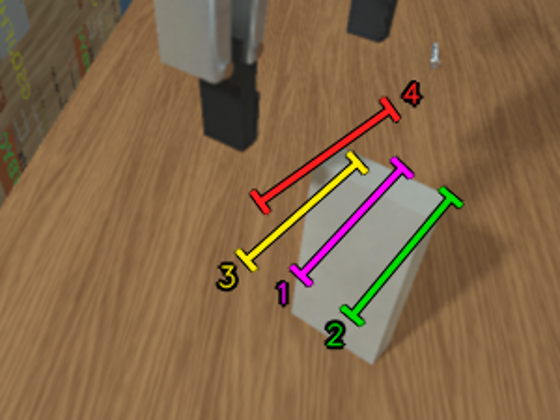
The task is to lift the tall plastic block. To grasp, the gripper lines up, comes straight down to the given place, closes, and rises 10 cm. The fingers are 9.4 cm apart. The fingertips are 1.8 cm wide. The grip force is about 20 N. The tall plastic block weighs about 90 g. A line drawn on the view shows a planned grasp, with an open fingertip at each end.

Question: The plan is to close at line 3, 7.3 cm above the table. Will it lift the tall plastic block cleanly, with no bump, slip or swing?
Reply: Yes
